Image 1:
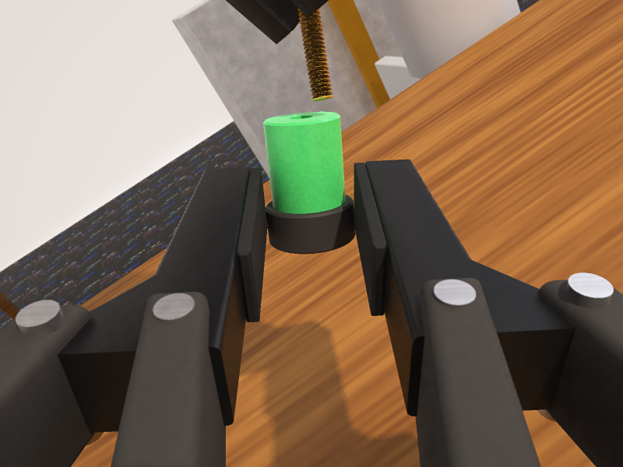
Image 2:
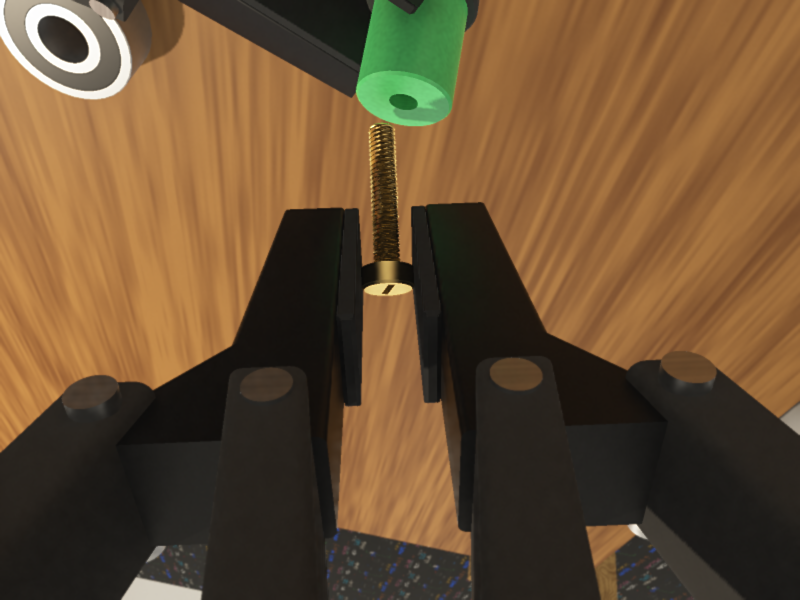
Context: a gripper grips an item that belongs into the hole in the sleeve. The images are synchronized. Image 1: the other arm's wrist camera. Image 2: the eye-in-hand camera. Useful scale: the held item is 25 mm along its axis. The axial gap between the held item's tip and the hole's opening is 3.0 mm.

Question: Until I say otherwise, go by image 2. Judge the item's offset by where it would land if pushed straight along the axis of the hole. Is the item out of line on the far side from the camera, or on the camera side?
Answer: On the far side from the camera, 3.6 mm.
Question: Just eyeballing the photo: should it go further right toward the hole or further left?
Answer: It should go further right.
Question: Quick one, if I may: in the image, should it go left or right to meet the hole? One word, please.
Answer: right
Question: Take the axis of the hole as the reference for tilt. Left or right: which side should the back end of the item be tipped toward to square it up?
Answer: Left
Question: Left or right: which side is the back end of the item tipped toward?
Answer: Right
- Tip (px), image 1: (322,99)
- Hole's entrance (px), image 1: (301,117)
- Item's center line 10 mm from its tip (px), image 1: (313,42)
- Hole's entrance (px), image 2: (403,102)
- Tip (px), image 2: (381,128)
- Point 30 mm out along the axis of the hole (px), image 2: (367,296)
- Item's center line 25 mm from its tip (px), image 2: (388,288)
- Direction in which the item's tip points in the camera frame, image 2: [-0.04, -0.97, 0.24]
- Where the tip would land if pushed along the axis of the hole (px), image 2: (385,111)
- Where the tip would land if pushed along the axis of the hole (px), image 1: (323,116)
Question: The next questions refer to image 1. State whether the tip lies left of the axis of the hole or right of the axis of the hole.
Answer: Right
